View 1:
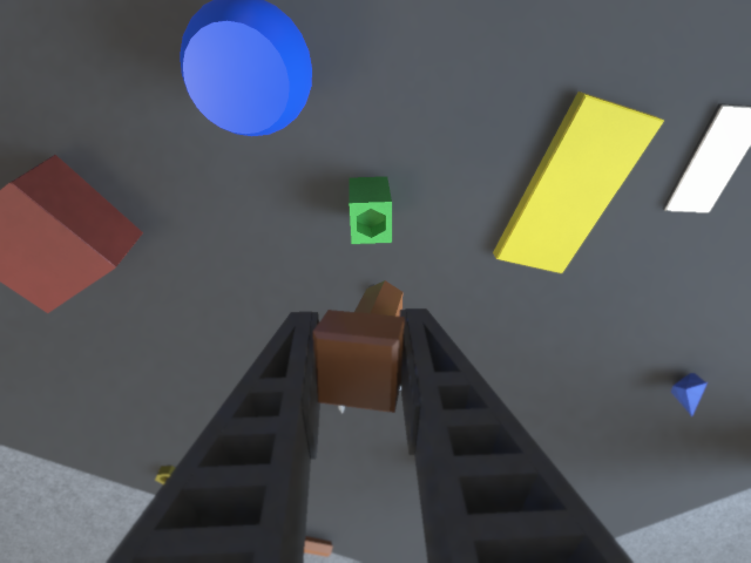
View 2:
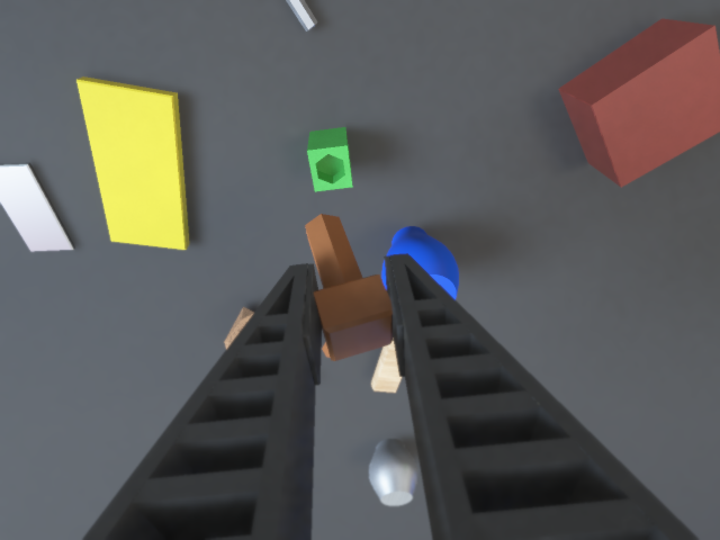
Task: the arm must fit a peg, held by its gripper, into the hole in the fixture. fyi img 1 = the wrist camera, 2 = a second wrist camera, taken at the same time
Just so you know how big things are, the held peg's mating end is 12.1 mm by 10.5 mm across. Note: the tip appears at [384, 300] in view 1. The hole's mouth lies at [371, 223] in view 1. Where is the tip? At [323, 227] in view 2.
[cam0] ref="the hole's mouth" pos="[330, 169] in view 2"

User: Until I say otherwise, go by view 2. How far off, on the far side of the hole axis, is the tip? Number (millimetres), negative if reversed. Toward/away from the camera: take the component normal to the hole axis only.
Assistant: 0.2

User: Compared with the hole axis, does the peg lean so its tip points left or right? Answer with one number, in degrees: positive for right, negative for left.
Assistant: -15.2

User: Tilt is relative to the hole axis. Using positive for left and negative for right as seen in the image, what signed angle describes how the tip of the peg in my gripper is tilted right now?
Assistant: 15.2°

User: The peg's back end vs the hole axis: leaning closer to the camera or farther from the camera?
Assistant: Farther

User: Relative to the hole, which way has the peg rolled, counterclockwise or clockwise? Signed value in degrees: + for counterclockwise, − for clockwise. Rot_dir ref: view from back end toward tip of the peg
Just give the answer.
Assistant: -1.1
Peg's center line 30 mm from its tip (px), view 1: [363, 351]
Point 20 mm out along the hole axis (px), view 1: [373, 252]
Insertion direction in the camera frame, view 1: [-0.05, -0.60, 0.80]
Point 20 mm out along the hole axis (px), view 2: [330, 191]
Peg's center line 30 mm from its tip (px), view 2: [351, 307]
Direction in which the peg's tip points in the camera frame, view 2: [-0.29, -0.76, 0.58]
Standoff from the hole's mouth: 45.2 mm
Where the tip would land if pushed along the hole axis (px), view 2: [325, 169]
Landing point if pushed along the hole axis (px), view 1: [376, 223]
